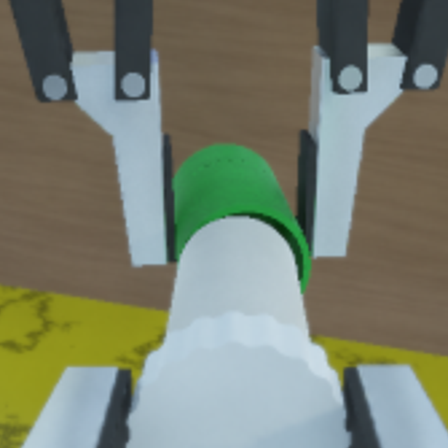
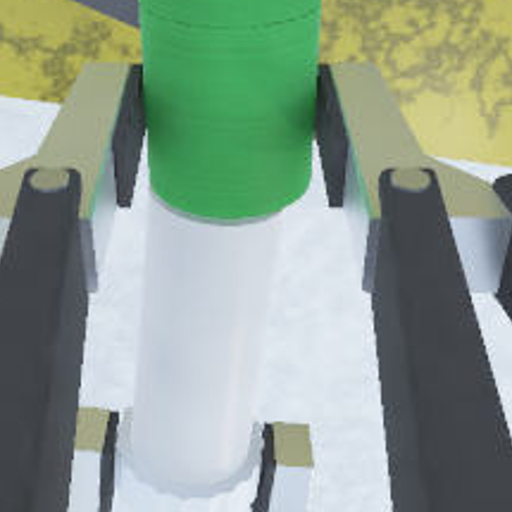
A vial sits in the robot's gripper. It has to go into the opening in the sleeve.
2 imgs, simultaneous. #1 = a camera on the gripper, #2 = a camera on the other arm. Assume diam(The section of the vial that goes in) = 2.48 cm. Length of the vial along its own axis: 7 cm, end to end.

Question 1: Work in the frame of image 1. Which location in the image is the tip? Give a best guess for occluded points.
[236, 273]

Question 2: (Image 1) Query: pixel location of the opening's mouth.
[244, 270]

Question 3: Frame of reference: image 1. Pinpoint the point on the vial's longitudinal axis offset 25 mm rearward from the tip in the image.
[237, 319]

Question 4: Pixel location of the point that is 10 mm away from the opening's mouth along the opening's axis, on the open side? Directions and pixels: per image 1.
[250, 289]

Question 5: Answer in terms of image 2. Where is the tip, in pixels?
[219, 183]

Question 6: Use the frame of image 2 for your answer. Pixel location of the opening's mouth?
[230, 172]

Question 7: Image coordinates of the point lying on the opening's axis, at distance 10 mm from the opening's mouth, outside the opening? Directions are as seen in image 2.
[230, 219]

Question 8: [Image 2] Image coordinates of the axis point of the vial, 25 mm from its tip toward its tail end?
[206, 299]

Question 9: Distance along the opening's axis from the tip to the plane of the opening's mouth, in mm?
2.2 mm

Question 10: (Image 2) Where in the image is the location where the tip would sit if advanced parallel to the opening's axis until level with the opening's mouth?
[219, 172]

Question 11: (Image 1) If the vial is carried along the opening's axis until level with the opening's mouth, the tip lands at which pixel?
[235, 269]

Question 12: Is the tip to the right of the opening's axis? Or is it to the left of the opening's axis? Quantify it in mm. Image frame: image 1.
Left, 1.8 mm

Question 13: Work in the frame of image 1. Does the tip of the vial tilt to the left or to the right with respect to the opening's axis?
Right

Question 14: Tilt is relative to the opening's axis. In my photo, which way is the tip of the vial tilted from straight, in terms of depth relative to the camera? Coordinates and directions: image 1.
Away from the camera

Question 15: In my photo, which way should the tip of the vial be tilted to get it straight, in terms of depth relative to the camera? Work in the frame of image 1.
Toward the camera

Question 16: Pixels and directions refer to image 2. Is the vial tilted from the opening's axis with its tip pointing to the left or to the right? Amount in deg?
Right, 6.1°

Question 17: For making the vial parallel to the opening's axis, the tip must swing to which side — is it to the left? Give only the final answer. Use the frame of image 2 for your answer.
Yes

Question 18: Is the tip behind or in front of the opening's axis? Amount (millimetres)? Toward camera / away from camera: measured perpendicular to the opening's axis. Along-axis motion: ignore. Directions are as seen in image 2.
In front, 0.2 mm

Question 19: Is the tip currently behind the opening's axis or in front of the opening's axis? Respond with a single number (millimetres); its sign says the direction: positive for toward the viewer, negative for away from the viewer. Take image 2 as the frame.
0.2
